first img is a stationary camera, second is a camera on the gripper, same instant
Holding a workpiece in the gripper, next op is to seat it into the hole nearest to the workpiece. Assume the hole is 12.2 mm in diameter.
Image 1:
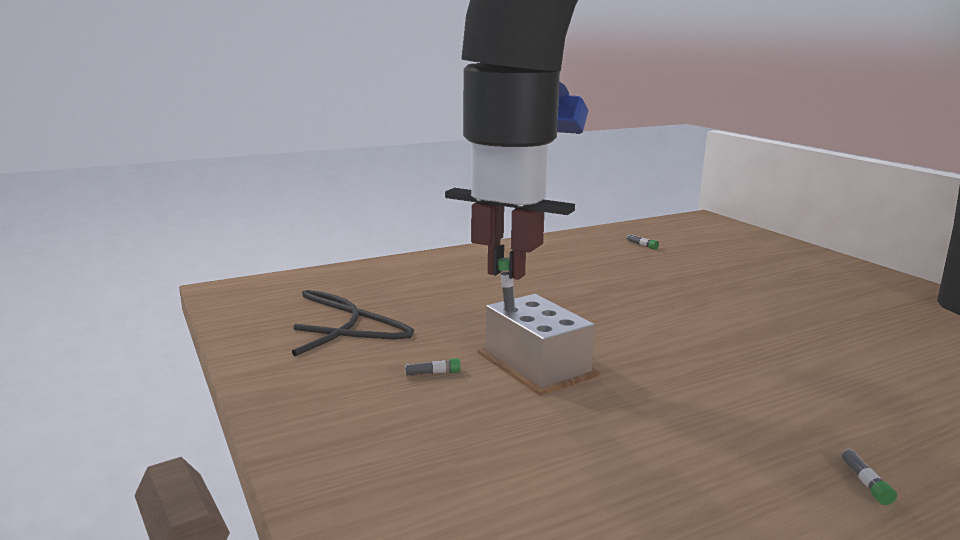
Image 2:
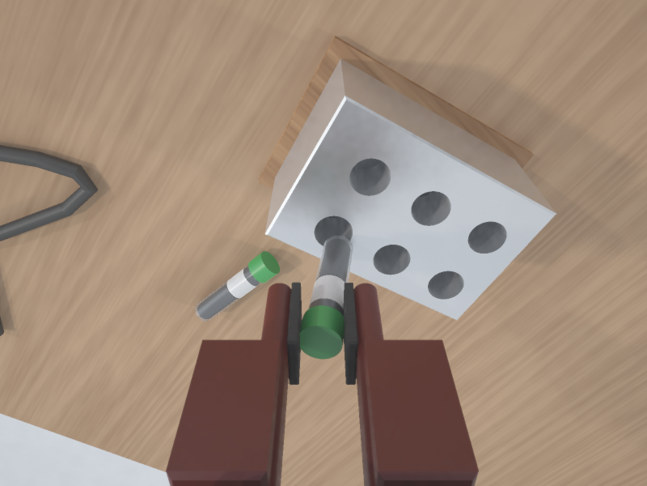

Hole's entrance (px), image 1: (510, 309)
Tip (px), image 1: (510, 311)
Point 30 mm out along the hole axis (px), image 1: (511, 274)
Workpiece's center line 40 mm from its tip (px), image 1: (505, 263)
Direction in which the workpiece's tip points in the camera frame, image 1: [0.10, 0.96, 0.27]
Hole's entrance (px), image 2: (333, 232)
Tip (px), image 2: (338, 246)
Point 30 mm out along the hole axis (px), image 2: (335, 293)
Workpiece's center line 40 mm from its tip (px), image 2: (321, 333)
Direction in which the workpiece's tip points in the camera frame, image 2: [0.13, -0.55, 0.83]
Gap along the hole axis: 0.7 mm
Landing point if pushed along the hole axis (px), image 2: (338, 245)
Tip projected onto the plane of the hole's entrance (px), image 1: (510, 312)
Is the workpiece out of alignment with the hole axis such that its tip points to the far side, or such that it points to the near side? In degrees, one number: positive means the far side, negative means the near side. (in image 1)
-3.4
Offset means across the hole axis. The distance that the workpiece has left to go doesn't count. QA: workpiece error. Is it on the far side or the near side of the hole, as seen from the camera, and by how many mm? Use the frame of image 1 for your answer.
Near side, 5.2 mm
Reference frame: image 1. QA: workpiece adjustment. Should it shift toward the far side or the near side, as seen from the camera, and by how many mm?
Far side, 5.2 mm
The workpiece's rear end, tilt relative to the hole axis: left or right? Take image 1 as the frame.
Left
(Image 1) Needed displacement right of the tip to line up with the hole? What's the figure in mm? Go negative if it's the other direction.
+0.6
